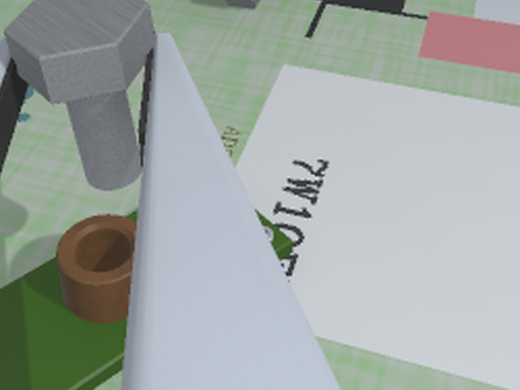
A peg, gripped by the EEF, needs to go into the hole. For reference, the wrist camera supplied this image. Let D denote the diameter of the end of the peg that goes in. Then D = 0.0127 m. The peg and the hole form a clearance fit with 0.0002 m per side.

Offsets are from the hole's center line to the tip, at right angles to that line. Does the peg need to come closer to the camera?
Yes.

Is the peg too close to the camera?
No.

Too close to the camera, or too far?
Too far.

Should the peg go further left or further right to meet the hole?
left

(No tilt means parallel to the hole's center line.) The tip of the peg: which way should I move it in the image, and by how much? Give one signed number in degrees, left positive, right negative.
5°
